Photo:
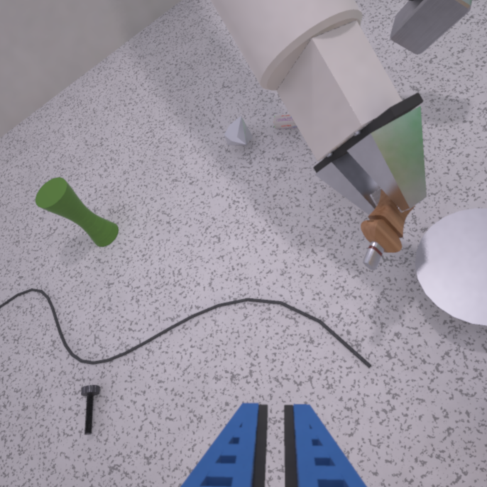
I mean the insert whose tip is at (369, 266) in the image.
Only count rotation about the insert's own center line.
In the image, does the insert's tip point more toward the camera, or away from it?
toward

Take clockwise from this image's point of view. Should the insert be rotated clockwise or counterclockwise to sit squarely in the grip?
counterclockwise
